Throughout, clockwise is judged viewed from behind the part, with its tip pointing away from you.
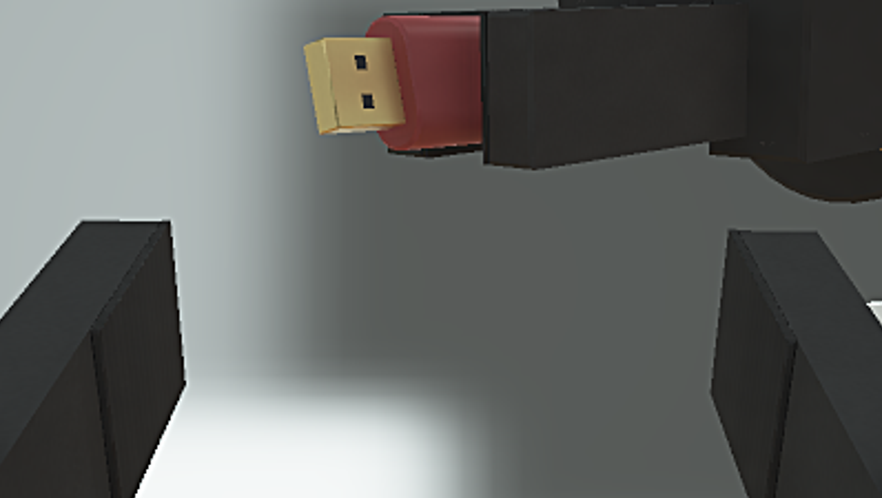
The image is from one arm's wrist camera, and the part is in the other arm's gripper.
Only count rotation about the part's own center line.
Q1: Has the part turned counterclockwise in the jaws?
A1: No
